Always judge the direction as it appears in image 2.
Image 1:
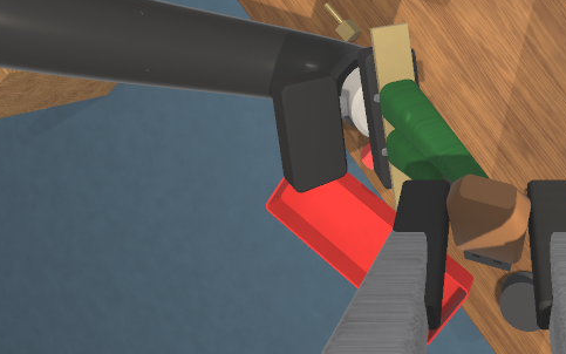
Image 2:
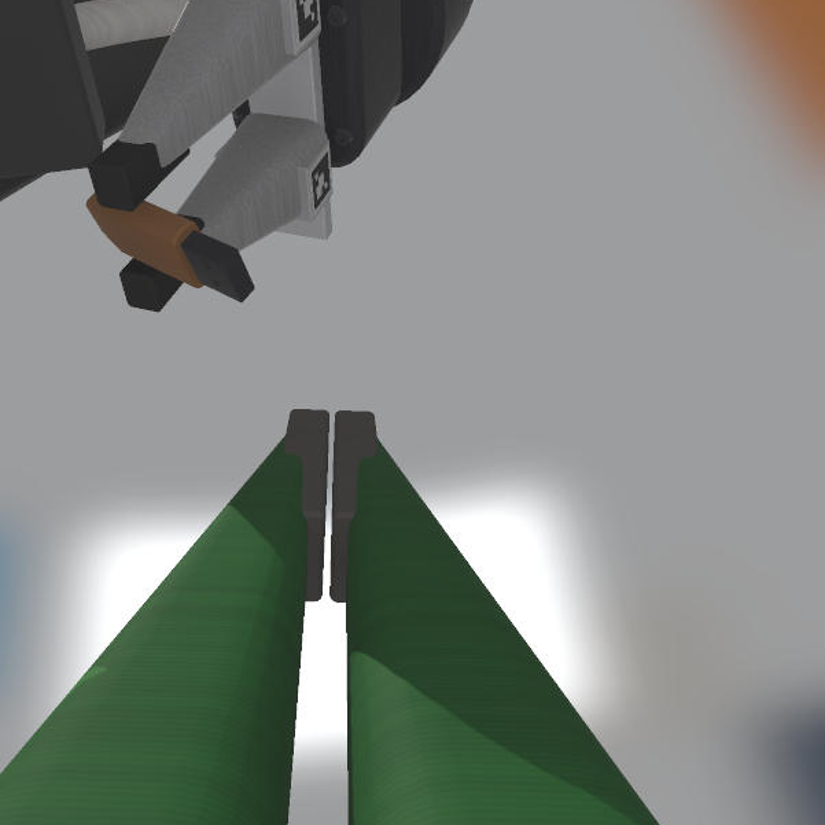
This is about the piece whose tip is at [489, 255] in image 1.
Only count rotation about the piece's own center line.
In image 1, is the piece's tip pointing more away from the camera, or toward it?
away
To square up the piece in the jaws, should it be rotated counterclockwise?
no
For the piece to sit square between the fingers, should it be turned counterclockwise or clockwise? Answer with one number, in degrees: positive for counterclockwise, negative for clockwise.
-15
